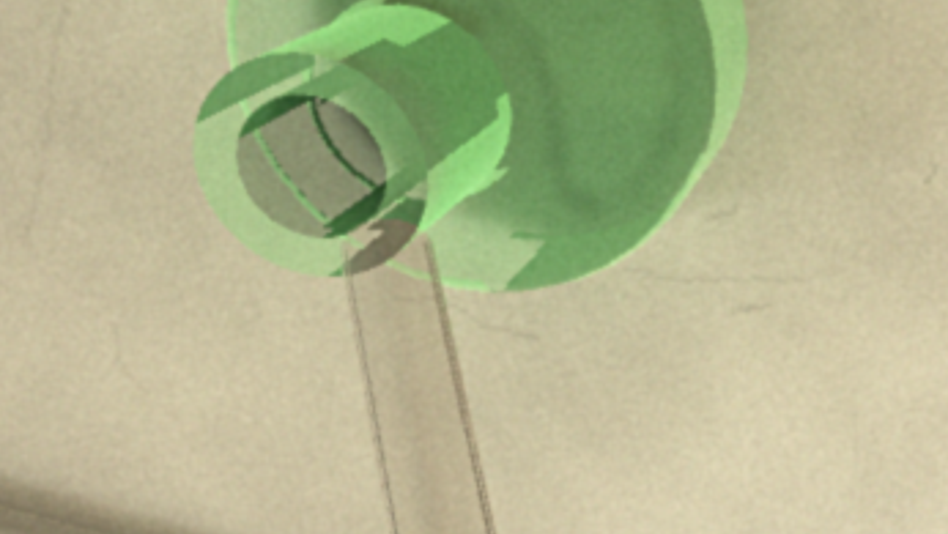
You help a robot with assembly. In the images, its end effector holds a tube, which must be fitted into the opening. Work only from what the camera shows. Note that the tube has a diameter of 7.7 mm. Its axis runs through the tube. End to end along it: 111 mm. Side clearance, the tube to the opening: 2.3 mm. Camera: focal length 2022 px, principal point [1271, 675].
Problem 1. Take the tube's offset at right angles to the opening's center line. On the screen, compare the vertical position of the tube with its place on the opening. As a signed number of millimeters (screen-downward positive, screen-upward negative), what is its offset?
+6.7 mm
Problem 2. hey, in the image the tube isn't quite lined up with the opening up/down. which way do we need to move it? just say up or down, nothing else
up
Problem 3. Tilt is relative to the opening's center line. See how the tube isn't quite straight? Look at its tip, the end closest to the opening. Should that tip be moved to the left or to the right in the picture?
Right
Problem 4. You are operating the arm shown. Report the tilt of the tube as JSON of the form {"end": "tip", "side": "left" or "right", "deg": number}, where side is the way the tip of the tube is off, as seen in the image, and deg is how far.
{"end": "tip", "side": "left", "deg": 16}
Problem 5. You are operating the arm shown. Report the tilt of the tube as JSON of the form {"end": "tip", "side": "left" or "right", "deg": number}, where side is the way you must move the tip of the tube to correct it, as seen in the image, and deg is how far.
{"end": "tip", "side": "right", "deg": 16}
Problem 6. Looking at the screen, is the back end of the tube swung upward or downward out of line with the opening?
downward
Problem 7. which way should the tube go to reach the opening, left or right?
left
